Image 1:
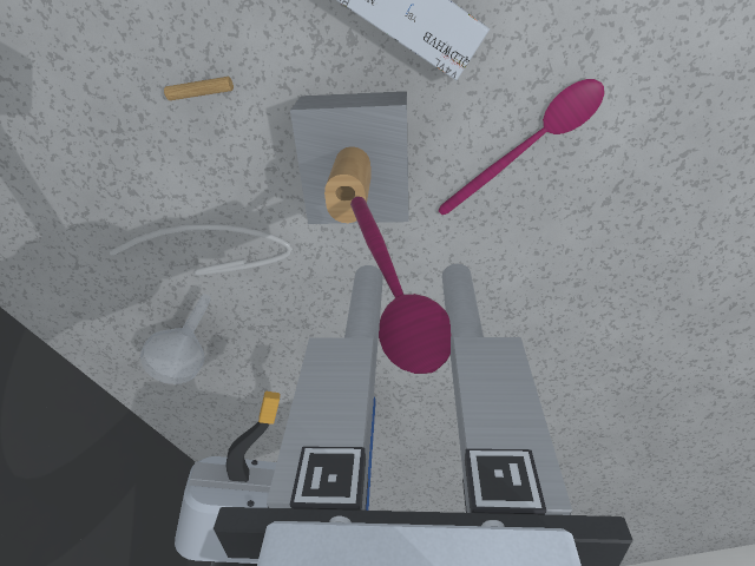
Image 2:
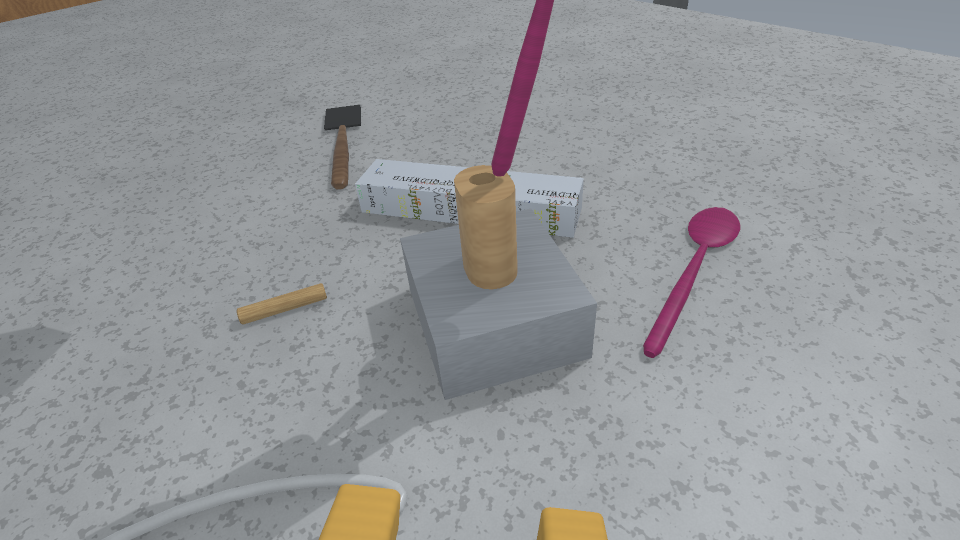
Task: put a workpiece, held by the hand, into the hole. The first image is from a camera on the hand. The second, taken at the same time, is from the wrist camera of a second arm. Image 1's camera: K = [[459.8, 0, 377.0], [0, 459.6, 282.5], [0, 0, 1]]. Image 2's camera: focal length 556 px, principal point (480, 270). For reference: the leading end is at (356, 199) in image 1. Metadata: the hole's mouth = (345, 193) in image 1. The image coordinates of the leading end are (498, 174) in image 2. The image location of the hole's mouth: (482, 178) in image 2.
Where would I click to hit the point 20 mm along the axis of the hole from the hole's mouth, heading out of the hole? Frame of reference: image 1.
(341, 209)
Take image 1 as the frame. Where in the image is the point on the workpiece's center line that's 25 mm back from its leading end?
(365, 220)
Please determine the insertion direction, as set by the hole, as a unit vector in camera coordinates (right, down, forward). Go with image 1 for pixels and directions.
[0.05, -0.58, 0.82]
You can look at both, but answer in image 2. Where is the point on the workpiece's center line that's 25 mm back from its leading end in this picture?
(513, 117)
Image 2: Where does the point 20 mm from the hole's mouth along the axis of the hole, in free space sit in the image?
(479, 134)
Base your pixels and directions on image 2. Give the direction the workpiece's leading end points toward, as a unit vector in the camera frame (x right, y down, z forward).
[-0.22, 0.78, 0.59]
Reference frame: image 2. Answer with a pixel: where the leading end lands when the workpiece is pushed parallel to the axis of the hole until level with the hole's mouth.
(498, 179)
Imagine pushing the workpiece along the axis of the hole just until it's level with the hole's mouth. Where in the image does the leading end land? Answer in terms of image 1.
(357, 198)
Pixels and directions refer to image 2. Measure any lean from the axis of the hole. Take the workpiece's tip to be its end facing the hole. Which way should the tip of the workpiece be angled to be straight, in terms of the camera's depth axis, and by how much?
Away from the camera, 3°
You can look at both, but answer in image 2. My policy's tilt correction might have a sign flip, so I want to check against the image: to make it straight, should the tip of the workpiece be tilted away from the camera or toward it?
The tip should be tilted away from the camera.
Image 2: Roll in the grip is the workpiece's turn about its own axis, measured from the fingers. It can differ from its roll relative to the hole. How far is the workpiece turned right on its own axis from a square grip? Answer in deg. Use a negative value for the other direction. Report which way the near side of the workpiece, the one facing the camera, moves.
15
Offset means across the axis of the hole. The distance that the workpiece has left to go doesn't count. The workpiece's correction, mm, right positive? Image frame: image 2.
-7 mm
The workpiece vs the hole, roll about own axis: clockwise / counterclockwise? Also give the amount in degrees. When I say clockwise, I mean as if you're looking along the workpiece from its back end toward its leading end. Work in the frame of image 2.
15° counterclockwise
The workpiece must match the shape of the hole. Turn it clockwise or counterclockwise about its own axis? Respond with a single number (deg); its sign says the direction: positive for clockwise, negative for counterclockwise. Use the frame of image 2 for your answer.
15
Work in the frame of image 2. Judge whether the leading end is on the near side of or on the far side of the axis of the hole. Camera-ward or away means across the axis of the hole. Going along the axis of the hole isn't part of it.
Near side
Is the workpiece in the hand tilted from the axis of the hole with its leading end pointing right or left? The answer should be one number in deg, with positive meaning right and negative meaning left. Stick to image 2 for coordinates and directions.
-16
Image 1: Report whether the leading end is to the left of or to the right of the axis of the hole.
Right
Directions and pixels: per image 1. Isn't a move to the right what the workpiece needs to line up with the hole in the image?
No
